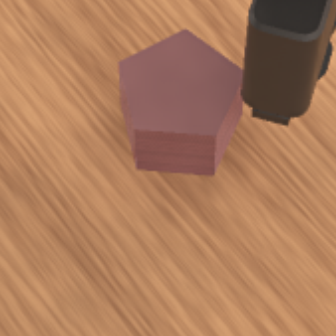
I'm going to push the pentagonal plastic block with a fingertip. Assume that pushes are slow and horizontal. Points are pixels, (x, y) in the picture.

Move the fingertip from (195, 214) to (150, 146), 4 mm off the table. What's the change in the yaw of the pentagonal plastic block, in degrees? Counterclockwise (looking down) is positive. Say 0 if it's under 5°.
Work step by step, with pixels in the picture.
In the picture, it goes mostly up.
The center of mass is at (179, 106). Projected to the push's height, it's at (179, 122).
The push's line passes left of the center of mass.
Pushing up, left of the center of mass, turns it clockwise.
Answer: -19
